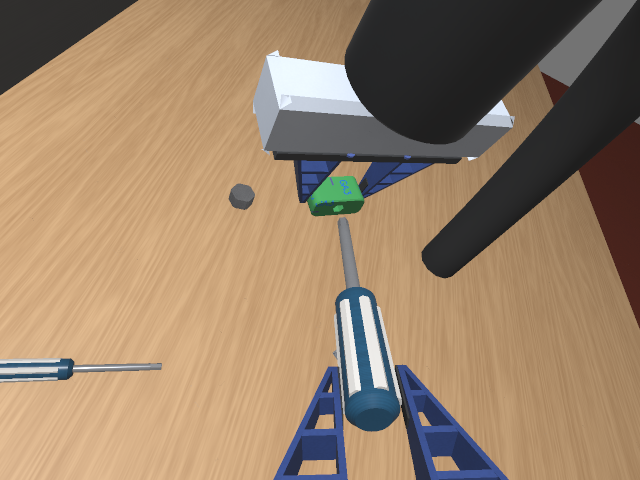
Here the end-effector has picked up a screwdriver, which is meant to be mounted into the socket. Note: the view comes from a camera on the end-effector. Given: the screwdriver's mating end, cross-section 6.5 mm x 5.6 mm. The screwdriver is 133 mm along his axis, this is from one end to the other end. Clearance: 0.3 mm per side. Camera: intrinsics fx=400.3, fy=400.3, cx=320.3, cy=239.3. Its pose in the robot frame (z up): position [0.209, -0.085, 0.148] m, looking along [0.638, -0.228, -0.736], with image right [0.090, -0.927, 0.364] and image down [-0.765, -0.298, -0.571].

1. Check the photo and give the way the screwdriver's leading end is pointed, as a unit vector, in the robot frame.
[0.94, -0.02, -0.35]

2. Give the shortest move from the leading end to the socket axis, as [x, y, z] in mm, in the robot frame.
[0.4, -1.0, -1.2]

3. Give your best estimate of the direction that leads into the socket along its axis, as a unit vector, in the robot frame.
[0.92, 0.39, 0.01]

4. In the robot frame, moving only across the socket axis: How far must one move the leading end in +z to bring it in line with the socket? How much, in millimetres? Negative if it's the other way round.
-1

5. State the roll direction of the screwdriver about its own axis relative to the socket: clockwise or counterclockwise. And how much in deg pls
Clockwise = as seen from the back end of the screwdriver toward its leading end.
Hard to tell from this view: probably between 0° and 42° counterclockwise. I'd look again from closer, or from another side.

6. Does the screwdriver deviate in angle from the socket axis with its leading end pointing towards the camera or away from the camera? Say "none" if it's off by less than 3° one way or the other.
Away

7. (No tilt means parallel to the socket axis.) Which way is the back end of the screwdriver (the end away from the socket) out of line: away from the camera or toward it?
Toward it

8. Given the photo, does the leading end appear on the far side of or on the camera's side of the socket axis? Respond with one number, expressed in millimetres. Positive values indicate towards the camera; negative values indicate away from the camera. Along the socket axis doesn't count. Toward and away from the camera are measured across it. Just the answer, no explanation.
+2

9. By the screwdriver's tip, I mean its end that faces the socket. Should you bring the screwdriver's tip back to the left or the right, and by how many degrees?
The left, 5°

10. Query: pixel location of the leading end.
[342, 221]

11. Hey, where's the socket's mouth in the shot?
[338, 208]

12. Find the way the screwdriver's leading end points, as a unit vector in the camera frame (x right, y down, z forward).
[-0.03, -0.51, 0.86]

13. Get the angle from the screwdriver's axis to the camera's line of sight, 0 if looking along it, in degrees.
29°

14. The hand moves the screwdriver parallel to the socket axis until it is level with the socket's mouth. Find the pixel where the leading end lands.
[337, 207]

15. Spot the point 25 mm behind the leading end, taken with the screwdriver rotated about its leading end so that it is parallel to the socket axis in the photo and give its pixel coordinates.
[355, 256]
